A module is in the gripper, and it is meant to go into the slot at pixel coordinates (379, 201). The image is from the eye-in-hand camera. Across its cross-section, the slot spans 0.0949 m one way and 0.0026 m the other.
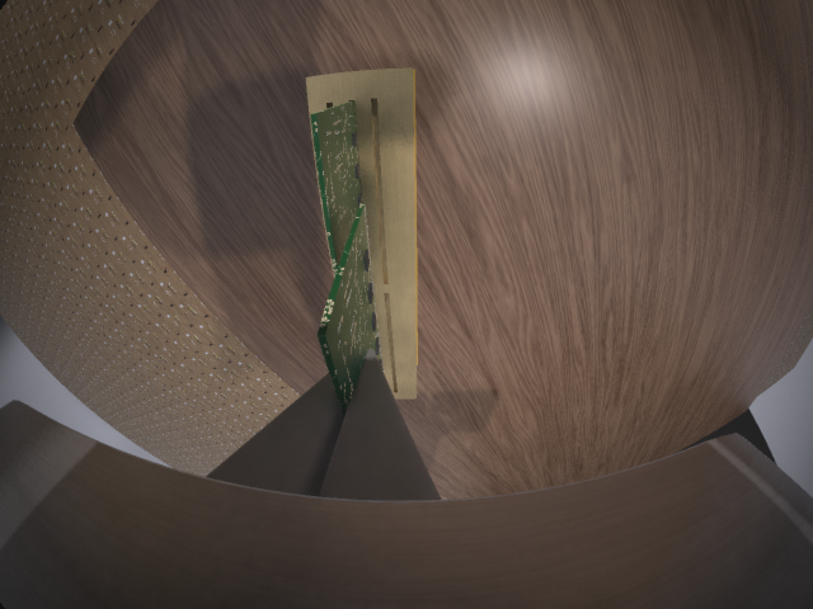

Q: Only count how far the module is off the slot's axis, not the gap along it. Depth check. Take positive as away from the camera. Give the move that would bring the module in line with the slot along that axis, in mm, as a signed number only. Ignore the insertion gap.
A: -33.8
